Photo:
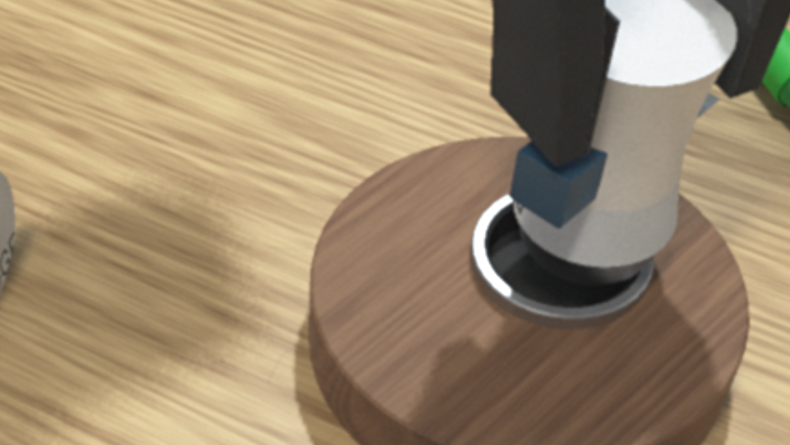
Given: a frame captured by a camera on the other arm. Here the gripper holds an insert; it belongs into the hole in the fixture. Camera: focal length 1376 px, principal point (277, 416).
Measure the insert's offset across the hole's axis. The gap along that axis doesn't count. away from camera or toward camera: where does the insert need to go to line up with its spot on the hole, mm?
toward camera, 3 mm

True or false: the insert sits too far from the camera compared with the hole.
True

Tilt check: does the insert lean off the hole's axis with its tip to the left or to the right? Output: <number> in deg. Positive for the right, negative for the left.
0

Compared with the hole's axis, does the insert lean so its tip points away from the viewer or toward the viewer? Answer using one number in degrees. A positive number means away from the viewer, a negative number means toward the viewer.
0

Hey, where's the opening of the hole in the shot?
(563, 248)

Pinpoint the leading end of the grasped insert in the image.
(587, 236)

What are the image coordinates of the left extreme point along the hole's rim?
(490, 232)

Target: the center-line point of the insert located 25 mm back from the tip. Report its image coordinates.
(611, 142)

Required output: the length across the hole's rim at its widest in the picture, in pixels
150 px

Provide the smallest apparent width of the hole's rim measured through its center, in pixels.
107 px

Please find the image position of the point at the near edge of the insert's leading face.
(576, 282)

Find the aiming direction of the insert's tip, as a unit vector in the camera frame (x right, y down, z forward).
[0.00, 0.59, 0.81]

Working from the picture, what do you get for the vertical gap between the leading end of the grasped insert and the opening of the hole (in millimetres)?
1 mm

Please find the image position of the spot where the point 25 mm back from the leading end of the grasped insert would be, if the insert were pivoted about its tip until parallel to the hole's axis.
(611, 142)

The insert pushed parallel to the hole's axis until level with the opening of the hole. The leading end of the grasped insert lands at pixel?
(586, 240)

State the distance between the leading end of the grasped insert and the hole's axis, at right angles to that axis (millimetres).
5 mm
